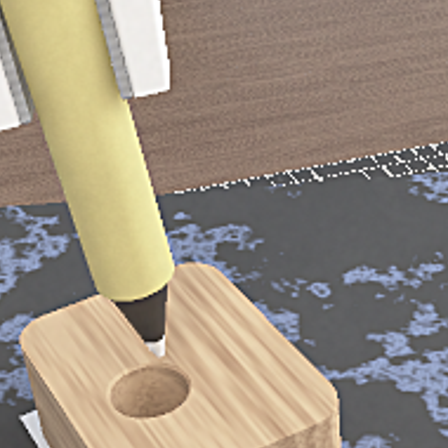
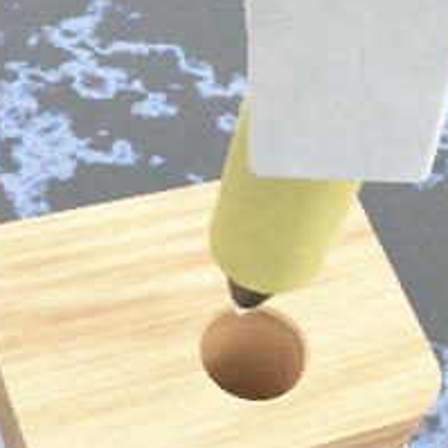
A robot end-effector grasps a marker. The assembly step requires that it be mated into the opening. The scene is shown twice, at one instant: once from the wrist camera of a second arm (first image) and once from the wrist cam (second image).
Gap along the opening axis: 7.4 mm
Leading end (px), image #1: (159, 355)
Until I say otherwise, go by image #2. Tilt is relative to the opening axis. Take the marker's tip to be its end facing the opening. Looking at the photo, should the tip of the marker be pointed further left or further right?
It should be pointed further right.
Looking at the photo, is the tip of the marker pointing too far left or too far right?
It's pointing too far left.
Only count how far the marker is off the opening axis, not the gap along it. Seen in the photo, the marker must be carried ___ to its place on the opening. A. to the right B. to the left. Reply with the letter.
A
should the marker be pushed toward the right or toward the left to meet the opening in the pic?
toward the right
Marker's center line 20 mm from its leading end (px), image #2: (261, 255)
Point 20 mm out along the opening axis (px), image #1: (137, 325)
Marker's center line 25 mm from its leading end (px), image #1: (134, 275)
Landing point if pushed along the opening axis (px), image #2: (234, 331)
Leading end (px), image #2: (240, 310)
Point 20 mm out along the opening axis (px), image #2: (273, 291)
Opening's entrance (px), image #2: (253, 351)
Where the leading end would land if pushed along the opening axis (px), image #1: (163, 378)
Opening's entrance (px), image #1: (148, 389)
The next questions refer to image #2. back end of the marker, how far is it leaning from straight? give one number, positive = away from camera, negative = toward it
-6°
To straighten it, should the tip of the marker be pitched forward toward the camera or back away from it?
The tip should be pitched forward toward the camera.
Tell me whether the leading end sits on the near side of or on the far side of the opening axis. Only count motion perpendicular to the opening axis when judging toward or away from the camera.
Far side
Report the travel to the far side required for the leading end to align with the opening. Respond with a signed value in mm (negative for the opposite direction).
-2.8
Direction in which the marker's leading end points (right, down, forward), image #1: [0.23, 0.77, 0.60]
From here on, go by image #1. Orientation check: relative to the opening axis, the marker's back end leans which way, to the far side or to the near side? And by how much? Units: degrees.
Near side, 1 degree
